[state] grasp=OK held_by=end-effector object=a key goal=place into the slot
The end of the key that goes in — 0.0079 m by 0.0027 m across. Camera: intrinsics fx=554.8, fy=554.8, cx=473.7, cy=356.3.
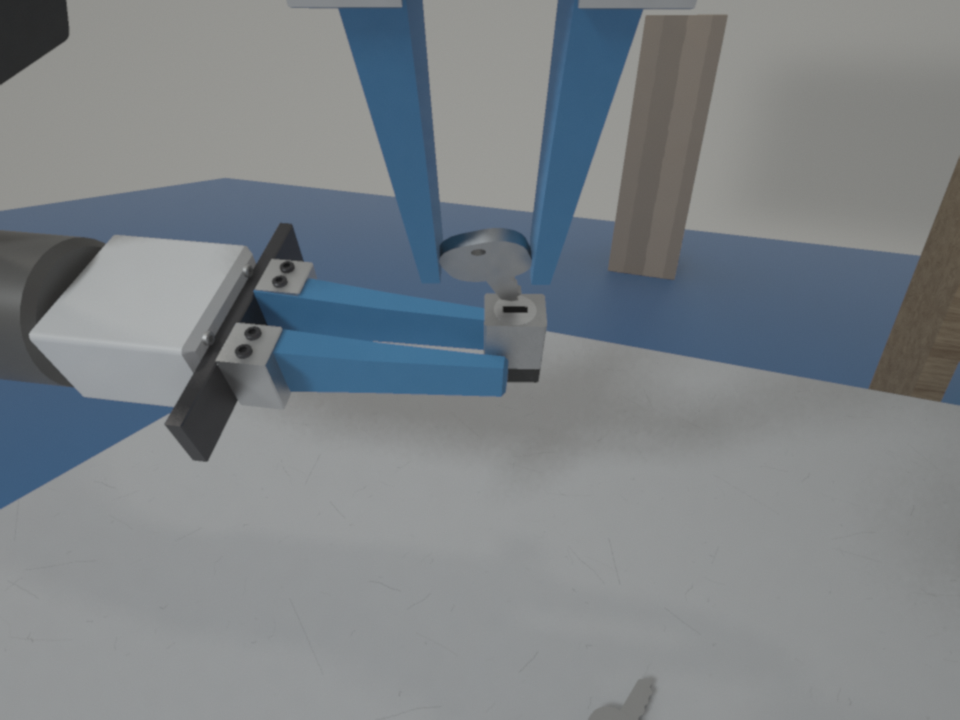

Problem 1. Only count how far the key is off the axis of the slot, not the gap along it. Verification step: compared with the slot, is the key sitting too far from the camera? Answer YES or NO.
YES
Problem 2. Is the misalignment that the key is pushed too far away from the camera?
Yes
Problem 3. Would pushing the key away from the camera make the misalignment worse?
Yes
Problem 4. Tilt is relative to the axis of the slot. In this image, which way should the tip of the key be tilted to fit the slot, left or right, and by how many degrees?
Left, 15.2 degrees
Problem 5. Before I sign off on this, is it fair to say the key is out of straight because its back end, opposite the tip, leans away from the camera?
No
